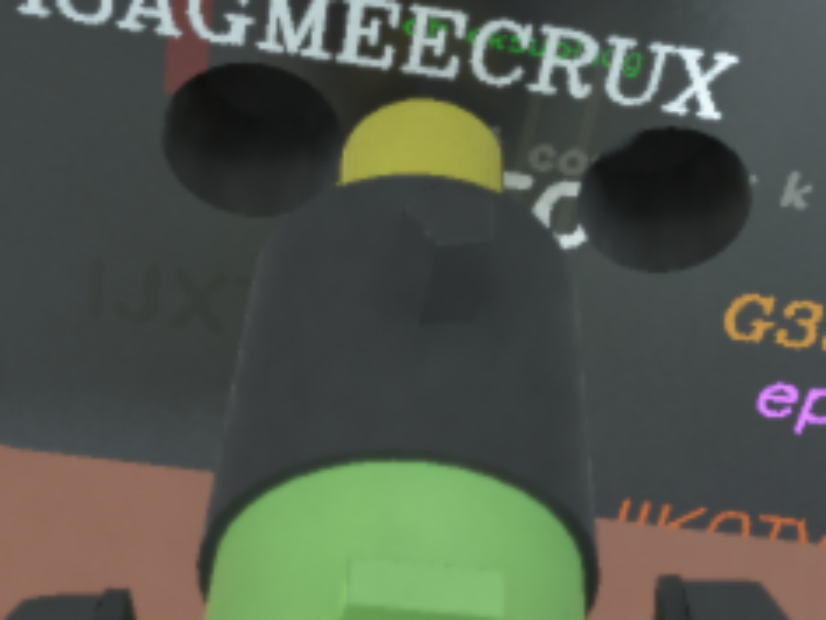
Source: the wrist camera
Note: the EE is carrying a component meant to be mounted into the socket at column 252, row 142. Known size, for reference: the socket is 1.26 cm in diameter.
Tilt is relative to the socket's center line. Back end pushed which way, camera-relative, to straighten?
Toward the camera.
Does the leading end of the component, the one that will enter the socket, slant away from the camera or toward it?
toward
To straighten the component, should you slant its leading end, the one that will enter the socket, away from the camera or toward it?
away
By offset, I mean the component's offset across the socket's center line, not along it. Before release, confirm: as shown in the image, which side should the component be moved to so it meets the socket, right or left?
Left
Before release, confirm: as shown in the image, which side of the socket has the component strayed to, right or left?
Right
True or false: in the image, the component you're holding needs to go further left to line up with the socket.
True
